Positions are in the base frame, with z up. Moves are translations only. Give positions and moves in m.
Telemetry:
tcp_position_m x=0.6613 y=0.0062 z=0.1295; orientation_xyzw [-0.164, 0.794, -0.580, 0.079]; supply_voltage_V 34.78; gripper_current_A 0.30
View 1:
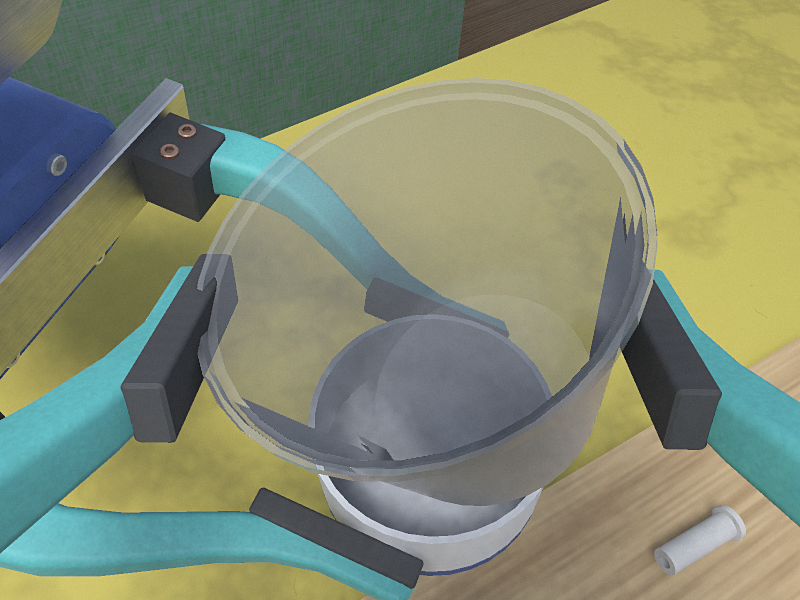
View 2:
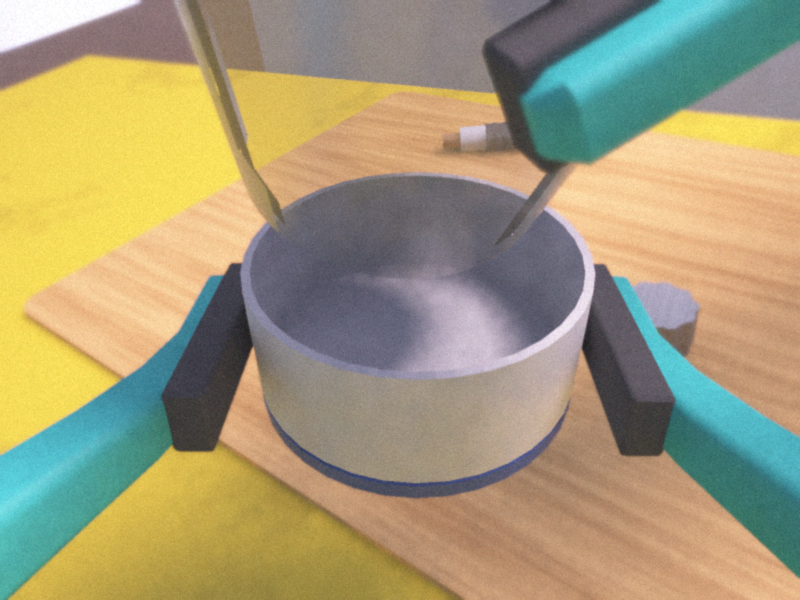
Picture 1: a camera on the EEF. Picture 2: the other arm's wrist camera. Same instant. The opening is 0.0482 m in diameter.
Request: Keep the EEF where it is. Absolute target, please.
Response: x=0.6613 y=0.0062 z=0.1295
